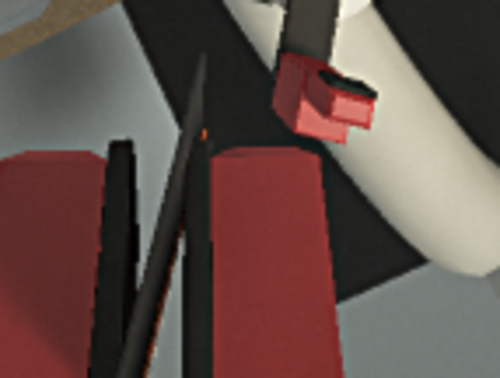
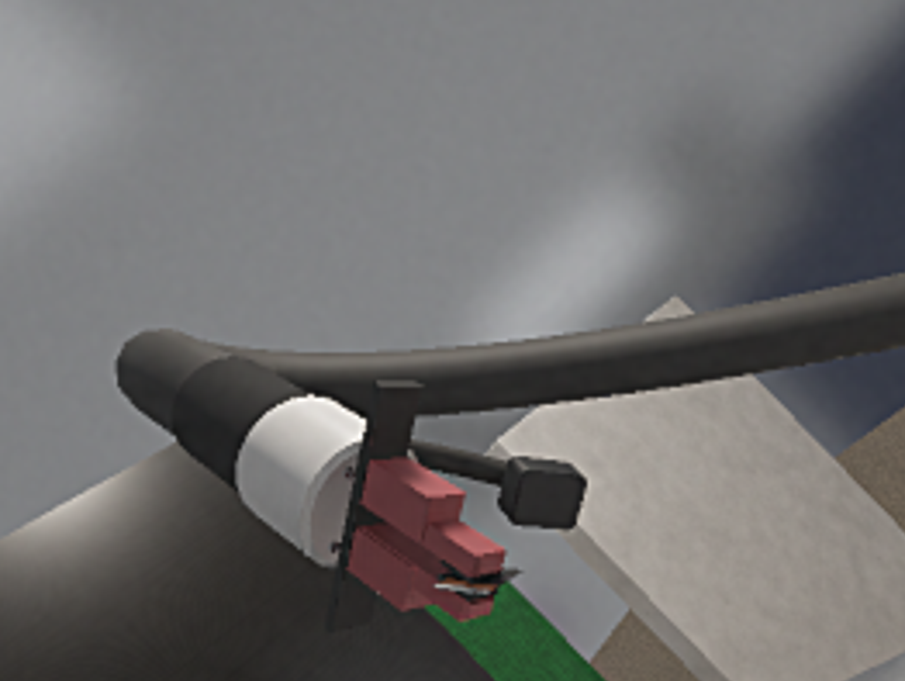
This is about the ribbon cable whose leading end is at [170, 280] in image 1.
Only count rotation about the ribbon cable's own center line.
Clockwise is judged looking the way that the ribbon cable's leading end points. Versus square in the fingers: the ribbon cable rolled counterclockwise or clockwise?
Clockwise

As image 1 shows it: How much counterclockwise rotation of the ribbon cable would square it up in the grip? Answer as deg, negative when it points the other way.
16

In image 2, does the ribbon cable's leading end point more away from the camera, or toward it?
Toward
